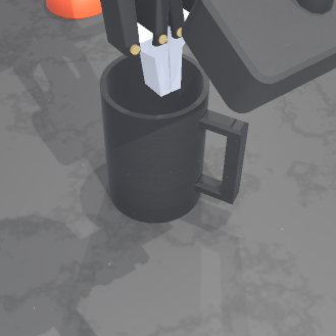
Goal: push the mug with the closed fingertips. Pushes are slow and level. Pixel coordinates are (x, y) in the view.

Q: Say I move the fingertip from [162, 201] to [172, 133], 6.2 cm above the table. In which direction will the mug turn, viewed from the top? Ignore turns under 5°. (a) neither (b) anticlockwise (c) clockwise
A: b
